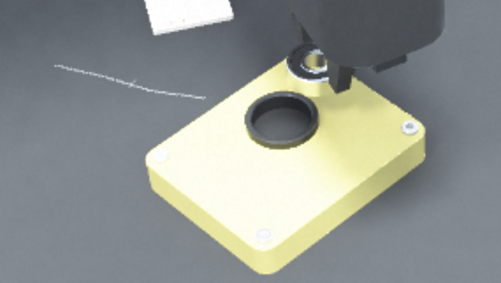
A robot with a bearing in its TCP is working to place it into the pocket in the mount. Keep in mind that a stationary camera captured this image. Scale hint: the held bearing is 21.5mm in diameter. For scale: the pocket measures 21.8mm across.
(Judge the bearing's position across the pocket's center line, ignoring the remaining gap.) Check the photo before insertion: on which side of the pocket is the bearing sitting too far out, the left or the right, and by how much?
The right, 13.8 mm
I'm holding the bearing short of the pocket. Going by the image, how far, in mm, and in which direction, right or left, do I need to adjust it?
13.8 mm, left
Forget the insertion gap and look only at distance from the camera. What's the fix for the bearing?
Move it toward the camera.
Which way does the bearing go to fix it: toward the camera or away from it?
Toward the camera, 5.8 mm.
